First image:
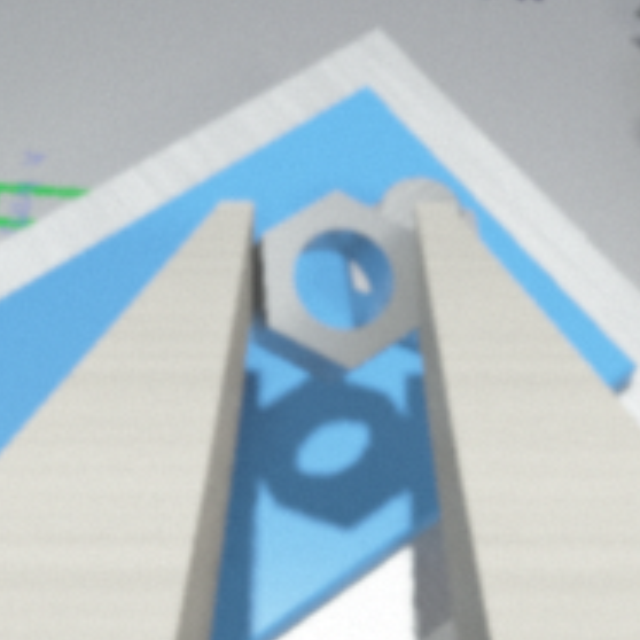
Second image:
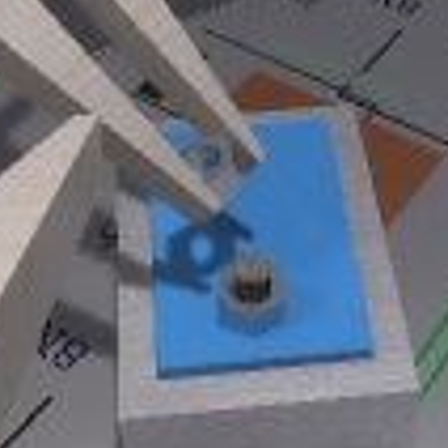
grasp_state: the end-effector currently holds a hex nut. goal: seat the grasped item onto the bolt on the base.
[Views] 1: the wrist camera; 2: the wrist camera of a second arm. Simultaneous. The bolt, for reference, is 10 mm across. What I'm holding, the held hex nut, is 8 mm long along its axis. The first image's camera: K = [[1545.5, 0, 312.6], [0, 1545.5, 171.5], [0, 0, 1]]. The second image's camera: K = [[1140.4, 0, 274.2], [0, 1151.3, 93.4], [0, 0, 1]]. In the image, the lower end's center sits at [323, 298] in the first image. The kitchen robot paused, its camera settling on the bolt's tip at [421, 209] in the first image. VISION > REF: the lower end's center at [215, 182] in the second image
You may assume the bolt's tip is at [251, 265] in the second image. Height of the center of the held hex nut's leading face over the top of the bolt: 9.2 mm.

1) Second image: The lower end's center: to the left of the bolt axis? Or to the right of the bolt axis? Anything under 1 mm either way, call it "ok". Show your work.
Lower end at [215, 182], bolt at [251, 265]
Gap along the axis ≈ 9.2 mm
Pushed straight on, it lands at [216, 207]
Its miss has a component of 31.3 px to the left
Scale that way ≈ 3.99 px/mm
Offset = 31.3 / 3.99 = 7.8 mm
Answer: Left
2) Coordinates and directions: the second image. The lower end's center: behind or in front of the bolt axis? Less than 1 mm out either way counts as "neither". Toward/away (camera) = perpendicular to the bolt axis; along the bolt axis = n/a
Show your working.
The second image: lower end at [215, 182], bolt at [251, 265]
The first image: lower end at [323, 298], bolt at [421, 209]
Let g be the gap along the axis, d the offset away from the second image's camera, and s the offset to the right in the second image
s ≈ -7.8 mm
In the second image it looks 20.7 mm out along the axis: 0.64 g + 0.77 d + 0.02 s = 20.7
In the first image it looks -10.6 mm out along the axis: 0.56 g - 0.57 d + 0.61 s = -10.6
Solving: g = 9.3 mm, d = 19.4 mm
Answer: Behind
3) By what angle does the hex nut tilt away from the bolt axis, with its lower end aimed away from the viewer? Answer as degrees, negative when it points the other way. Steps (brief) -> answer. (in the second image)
Lower end at [215, 182]
10 mm back along its center line: [199, 157]
If it were straight, that would be at [213, 154]
The difference has a component of 0.8 px toward the viewer
At about 2.9 px/mm, that's 0.8 / 2.9 = 0.3 mm
Its top leans asin(0.3 / 10) = 2° that way, so its lower end points away from the viewer
Answer: +2
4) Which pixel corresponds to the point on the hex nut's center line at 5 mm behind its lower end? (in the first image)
[335, 286]
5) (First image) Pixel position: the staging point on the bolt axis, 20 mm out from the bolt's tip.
[435, 104]
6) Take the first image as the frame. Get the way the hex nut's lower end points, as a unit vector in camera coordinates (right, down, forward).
[-0.23, 0.32, 0.92]
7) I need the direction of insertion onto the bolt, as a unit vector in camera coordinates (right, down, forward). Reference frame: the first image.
[-0.02, 0.58, 0.82]
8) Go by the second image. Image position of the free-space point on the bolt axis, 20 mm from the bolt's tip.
[249, 209]
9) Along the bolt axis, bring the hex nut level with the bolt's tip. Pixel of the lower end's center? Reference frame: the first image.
[321, 341]
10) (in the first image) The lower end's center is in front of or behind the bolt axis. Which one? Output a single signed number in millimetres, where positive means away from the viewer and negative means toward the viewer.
-18.6
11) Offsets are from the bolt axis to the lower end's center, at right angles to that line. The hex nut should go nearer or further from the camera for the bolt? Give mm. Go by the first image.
Further, 18.6 mm.
